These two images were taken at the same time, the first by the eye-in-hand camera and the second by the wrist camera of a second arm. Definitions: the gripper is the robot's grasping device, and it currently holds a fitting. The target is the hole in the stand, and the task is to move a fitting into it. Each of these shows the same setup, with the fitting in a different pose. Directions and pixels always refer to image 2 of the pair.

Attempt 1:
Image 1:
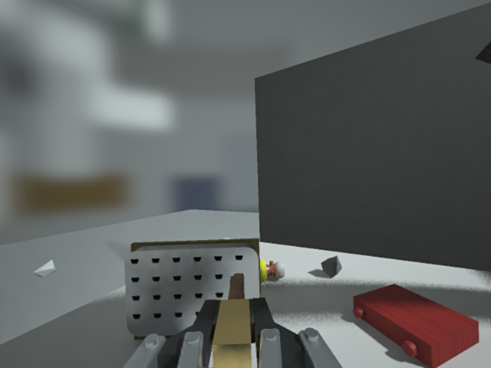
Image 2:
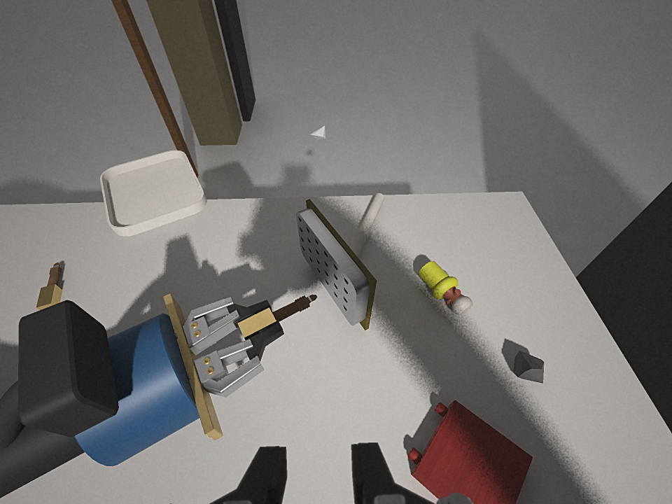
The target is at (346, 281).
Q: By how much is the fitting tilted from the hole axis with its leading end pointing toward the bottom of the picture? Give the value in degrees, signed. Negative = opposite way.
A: 0.0

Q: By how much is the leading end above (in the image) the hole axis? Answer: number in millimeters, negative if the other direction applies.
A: 0.0

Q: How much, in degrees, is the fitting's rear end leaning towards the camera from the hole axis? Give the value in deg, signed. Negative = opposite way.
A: 0.0

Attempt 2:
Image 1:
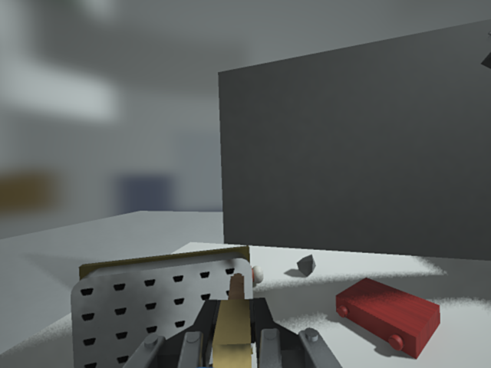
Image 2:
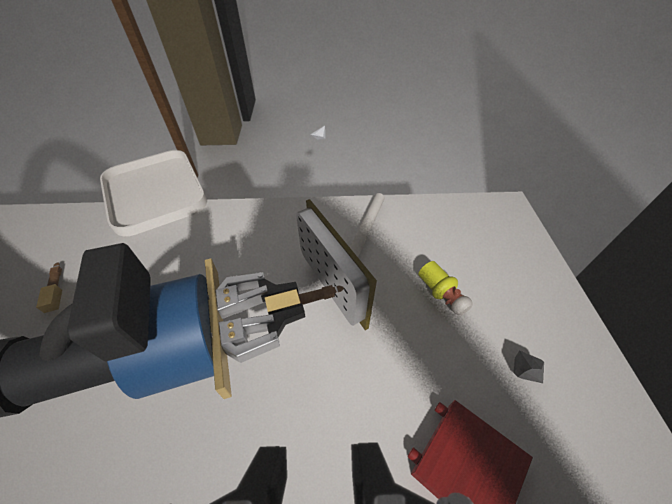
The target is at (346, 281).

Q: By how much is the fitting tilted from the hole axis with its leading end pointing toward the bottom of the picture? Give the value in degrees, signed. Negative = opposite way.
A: 11.8

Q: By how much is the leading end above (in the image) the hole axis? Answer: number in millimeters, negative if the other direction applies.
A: -4.2

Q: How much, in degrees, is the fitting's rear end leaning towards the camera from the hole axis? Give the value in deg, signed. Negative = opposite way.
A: -5.7

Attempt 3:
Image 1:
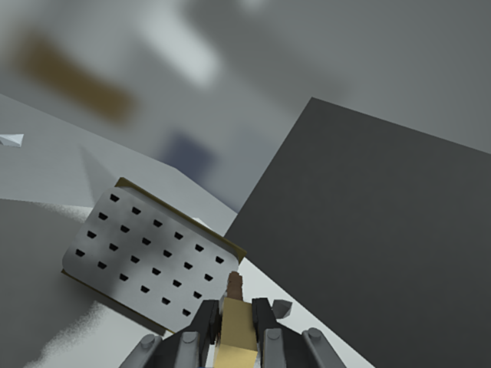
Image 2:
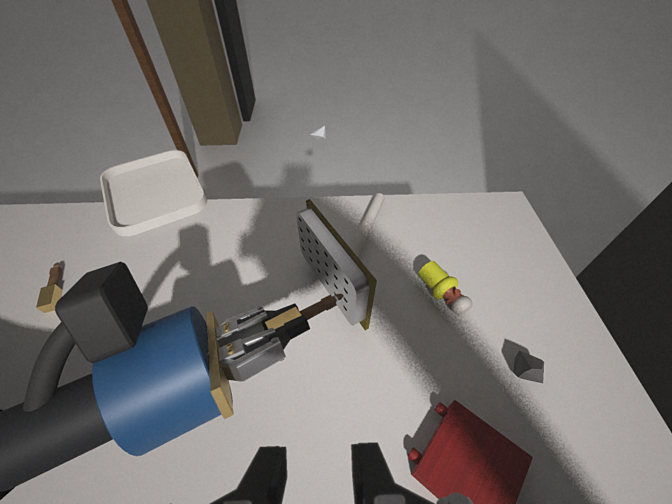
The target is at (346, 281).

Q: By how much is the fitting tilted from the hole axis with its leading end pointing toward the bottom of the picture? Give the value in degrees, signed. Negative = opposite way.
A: 0.0

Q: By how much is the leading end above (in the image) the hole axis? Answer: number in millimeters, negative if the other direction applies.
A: -9.2

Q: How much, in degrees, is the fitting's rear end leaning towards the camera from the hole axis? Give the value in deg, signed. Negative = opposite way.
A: 0.0

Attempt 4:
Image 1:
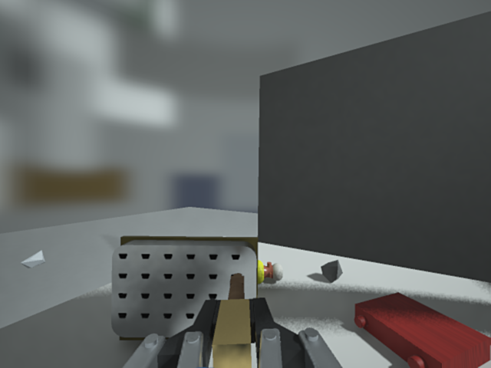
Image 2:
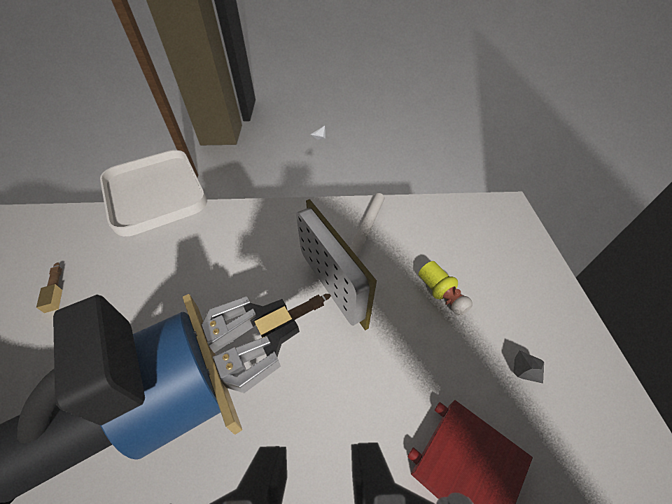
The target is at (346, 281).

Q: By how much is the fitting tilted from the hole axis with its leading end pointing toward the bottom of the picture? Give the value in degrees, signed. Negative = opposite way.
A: 0.0

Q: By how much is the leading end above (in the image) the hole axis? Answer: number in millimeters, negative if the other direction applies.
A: -4.5

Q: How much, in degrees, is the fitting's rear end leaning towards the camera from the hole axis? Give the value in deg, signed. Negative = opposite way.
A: 0.0

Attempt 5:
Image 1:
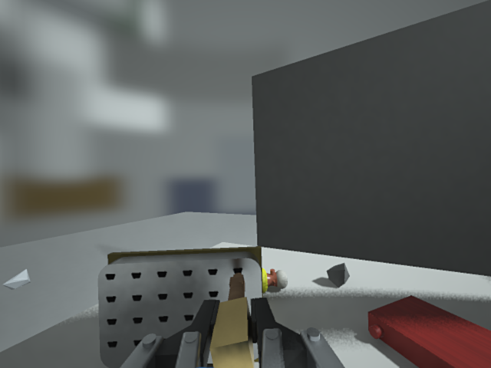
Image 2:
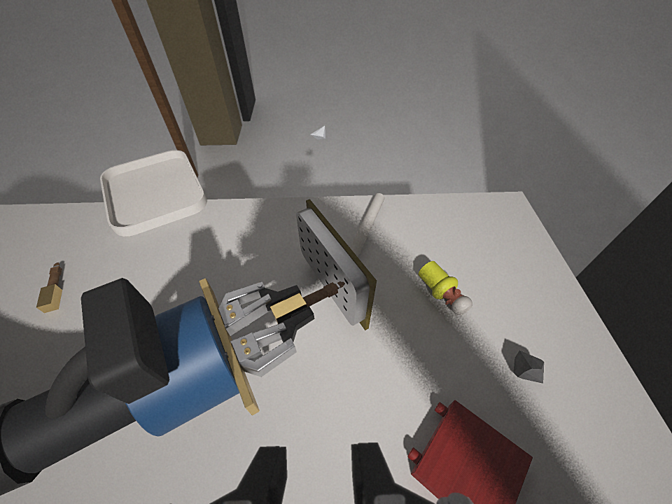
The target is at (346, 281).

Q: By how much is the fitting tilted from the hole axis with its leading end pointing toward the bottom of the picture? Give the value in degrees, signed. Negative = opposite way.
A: 0.8

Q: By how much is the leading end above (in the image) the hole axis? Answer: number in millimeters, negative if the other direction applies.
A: -0.7

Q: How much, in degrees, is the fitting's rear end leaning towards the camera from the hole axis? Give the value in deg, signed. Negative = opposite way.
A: -1.1

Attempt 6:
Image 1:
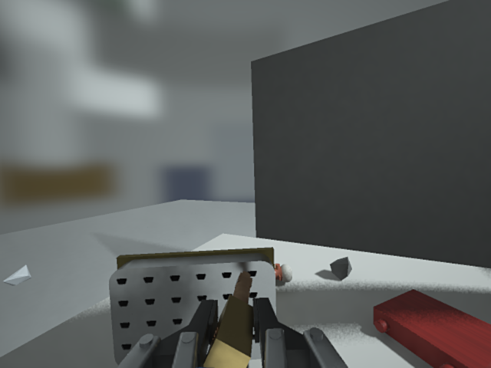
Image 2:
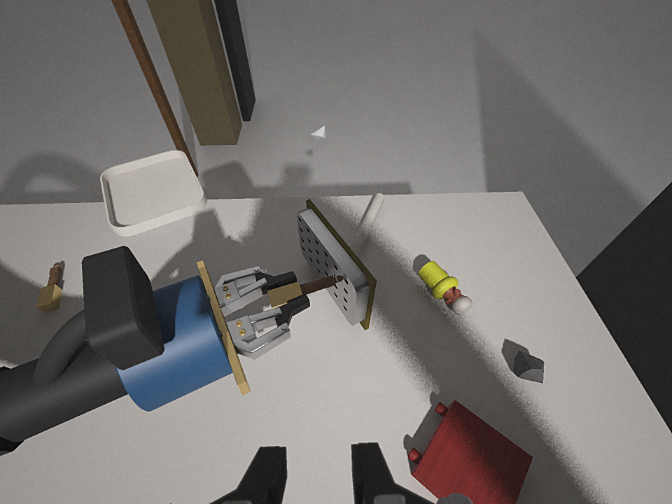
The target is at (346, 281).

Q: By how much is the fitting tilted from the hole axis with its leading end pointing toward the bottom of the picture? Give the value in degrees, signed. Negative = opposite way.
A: 9.3

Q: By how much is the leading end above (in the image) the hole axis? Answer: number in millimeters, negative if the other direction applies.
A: 4.1

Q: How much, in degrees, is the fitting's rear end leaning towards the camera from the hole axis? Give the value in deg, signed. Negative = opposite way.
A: -3.1
